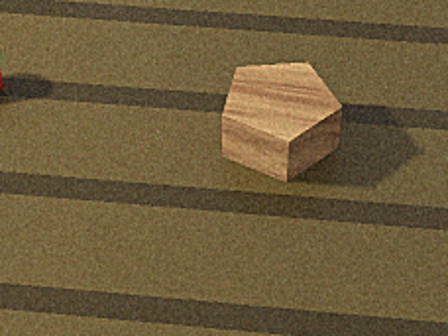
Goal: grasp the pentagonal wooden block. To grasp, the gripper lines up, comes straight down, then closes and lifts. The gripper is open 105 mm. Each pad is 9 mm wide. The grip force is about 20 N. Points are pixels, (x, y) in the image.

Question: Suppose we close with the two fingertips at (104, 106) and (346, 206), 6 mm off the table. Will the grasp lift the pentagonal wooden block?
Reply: No.
